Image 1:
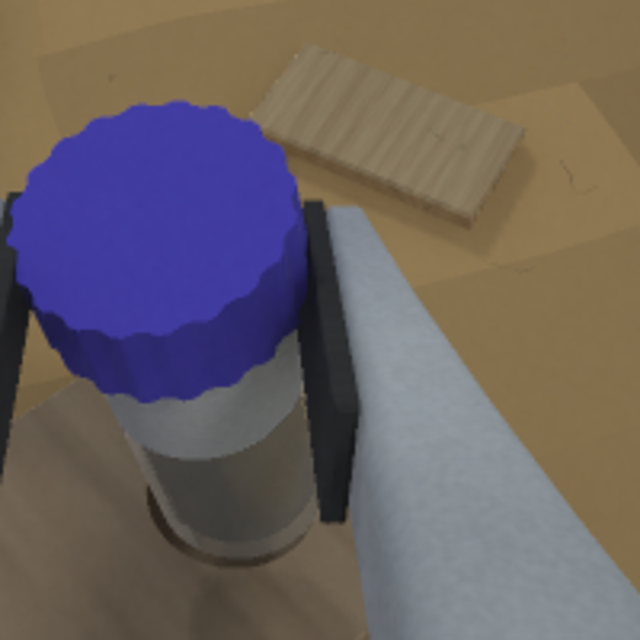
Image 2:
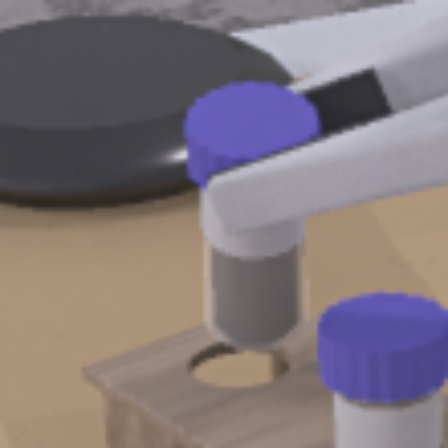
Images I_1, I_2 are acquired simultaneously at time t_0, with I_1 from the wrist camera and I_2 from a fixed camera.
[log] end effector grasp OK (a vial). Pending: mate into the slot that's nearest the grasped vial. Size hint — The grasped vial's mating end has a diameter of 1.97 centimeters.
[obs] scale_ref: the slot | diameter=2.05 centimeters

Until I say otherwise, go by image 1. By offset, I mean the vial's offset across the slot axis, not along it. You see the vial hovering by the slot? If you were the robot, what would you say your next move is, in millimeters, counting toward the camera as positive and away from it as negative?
-3.4 mm
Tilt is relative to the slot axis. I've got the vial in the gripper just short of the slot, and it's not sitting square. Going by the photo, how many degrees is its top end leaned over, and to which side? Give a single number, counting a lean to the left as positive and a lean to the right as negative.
12°
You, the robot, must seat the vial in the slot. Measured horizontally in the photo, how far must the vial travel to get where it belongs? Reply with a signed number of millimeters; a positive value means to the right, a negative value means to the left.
-1.3 mm
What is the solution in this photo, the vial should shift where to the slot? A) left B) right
A
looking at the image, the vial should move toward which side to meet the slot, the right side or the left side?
the left side
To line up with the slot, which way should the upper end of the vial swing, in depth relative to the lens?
Away from the lens
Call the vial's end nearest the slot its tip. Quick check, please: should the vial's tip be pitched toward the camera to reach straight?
Yes
